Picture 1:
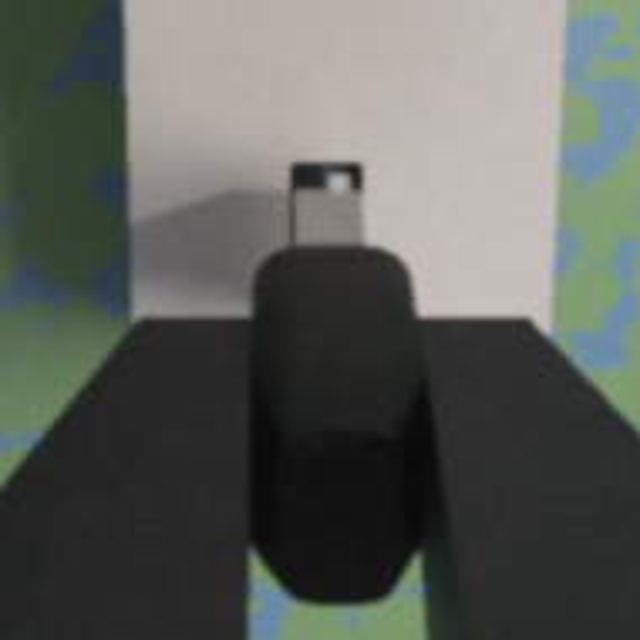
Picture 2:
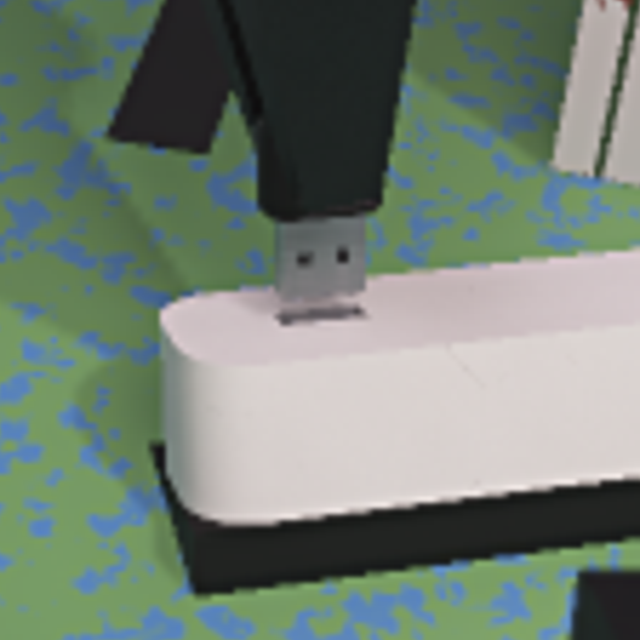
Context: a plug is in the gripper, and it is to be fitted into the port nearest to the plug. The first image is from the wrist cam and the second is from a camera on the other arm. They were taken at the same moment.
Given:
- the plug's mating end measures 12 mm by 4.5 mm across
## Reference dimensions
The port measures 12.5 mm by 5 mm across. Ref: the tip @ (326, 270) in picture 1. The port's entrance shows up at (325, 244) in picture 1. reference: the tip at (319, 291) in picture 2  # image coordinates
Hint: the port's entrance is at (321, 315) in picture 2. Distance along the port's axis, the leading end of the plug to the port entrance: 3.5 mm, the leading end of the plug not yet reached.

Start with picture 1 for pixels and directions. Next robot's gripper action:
It's lined up and straight, so guide it straight in.
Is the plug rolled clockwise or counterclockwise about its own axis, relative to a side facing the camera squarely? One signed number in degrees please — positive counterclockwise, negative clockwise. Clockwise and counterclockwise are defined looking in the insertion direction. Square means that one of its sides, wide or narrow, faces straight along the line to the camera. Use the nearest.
-3
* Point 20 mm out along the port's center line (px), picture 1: (333, 393)
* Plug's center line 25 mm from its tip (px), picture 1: (337, 474)
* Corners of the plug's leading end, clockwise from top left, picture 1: (293, 188), (361, 188), (359, 349), (293, 349)
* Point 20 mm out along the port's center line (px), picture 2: (320, 176)
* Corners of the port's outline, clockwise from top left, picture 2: (273, 313), (358, 304), (369, 316), (282, 325)
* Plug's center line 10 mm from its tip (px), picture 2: (319, 222)
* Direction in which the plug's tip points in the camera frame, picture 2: [0.04, 0.94, 0.33]
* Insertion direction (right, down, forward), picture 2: [0.04, 0.94, 0.33]
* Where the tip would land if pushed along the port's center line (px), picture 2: (319, 315)
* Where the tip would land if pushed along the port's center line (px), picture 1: (325, 246)
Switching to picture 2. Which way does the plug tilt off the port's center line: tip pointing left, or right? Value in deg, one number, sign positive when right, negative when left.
0
